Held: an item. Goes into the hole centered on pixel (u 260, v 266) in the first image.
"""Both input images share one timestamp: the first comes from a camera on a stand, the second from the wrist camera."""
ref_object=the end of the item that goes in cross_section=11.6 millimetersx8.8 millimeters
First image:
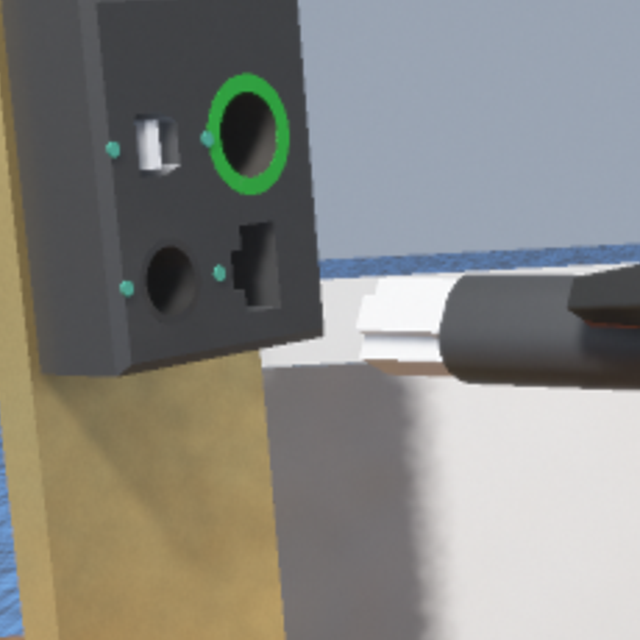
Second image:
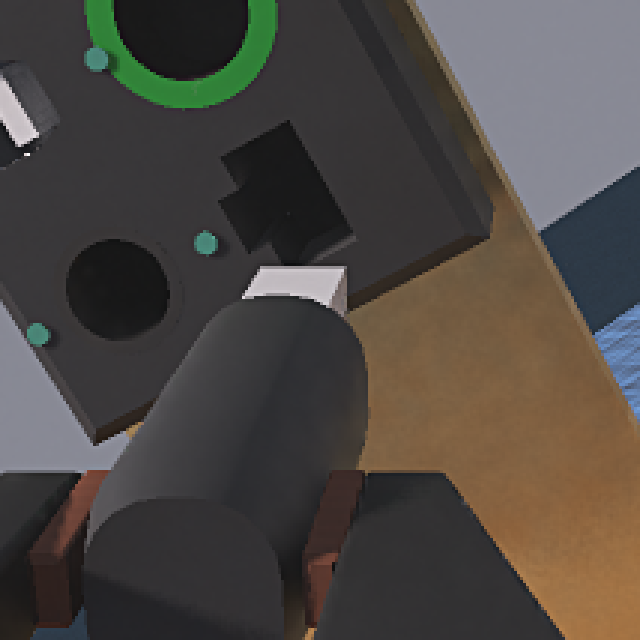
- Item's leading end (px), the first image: (382, 326)
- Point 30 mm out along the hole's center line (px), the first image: (423, 268)
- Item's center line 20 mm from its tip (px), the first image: (496, 329)
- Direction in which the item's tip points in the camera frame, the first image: [-0.80, -0.11, 0.59]
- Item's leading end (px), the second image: (307, 337)
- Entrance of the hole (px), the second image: (289, 198)
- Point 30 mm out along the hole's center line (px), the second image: (238, 274)
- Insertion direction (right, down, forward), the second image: [0.00, -0.35, 0.94]
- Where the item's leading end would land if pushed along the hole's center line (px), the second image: (335, 276)
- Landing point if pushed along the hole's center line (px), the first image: (266, 323)

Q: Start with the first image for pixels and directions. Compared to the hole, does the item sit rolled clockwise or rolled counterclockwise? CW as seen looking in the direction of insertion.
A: Clockwise

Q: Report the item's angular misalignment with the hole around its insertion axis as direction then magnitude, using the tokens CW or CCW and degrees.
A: CW 28

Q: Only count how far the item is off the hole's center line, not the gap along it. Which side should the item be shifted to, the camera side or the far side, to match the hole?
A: The camera side, 1.2 mm.

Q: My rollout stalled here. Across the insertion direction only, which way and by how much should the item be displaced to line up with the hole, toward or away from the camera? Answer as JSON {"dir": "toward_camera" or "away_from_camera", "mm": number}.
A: {"dir": "toward_camera", "mm": 1.2}

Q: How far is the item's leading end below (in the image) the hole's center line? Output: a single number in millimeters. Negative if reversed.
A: 7.9

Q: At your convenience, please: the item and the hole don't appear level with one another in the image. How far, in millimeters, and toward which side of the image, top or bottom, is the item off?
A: Toward the bottom, 7.9 mm
